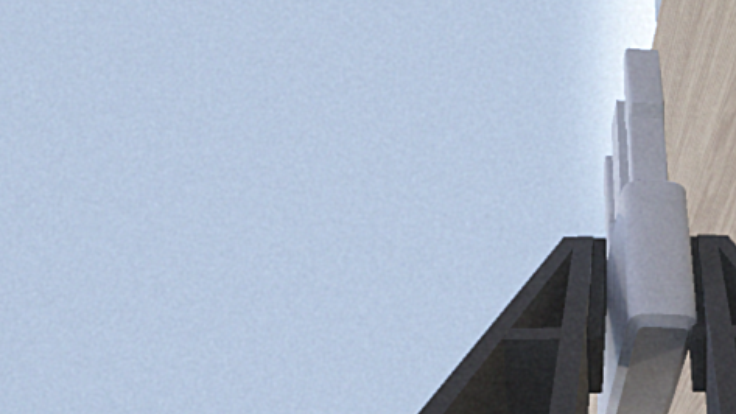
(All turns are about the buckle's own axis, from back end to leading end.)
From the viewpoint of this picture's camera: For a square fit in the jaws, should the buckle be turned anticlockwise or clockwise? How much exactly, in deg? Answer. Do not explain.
anticlockwise, 9 degrees
